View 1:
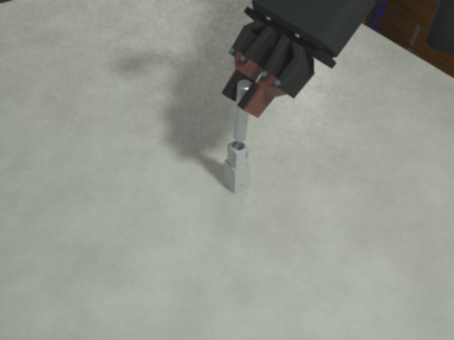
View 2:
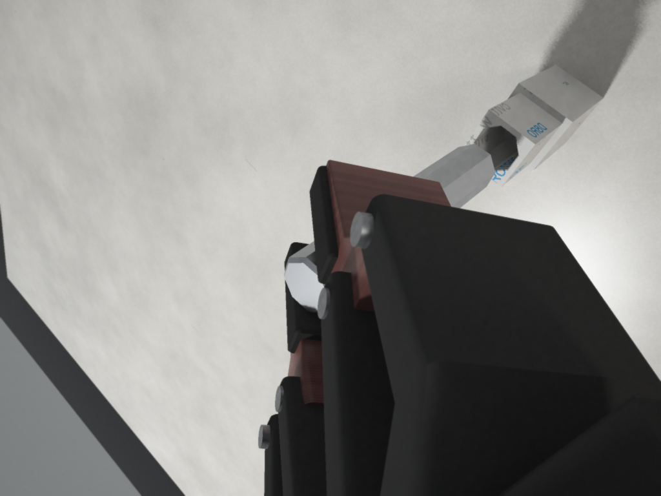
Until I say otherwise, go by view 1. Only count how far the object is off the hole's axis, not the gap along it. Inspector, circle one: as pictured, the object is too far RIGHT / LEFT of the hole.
Right
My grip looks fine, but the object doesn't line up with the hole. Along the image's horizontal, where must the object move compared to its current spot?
To the left of it.
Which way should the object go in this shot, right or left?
It should go left.
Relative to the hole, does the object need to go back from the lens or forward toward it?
Back from the lens, 1.2 mm.
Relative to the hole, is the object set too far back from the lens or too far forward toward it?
Too far forward toward the lens, 1.2 mm.
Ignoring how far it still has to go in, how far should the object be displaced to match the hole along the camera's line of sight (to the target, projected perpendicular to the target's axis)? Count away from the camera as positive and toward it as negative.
+1.2 mm
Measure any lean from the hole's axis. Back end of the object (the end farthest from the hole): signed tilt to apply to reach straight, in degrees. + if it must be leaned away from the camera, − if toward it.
4°
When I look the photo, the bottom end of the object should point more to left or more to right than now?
right
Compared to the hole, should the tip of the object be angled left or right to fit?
Right.
